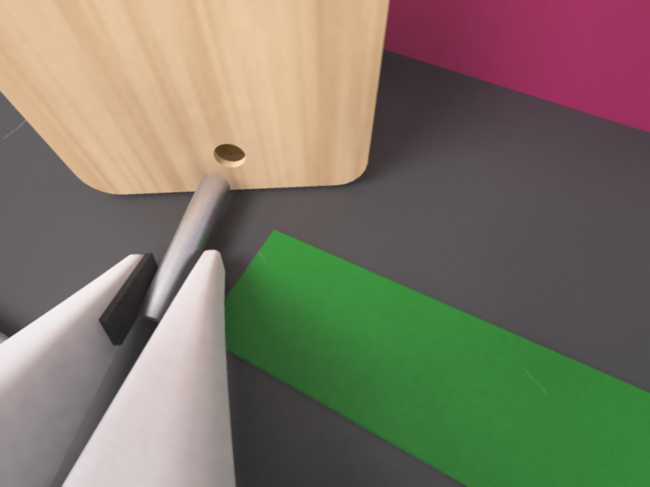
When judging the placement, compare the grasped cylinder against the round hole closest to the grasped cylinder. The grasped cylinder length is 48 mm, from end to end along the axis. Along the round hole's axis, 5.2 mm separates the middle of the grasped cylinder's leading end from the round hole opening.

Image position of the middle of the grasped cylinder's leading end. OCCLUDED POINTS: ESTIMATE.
[216, 182]

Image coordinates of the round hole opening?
[229, 156]

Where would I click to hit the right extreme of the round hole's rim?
[245, 159]

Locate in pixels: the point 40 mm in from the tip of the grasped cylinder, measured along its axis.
[166, 292]

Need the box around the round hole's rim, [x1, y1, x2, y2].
[213, 143, 245, 167]

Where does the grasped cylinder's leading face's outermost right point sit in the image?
[230, 187]

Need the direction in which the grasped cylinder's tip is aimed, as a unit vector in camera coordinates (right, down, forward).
[0.24, -0.88, 0.42]

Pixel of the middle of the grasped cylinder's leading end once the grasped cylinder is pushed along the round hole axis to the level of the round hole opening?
[218, 171]

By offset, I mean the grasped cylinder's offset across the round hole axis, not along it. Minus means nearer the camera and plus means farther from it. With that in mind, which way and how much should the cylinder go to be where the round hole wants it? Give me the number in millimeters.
-8.4 mm

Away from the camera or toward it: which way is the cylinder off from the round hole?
away

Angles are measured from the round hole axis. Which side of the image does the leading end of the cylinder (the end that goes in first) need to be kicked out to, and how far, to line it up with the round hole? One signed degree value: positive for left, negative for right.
13°

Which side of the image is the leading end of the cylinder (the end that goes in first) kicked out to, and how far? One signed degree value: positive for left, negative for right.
-13°

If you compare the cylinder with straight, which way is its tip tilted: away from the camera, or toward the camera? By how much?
Toward the camera, 12 degrees
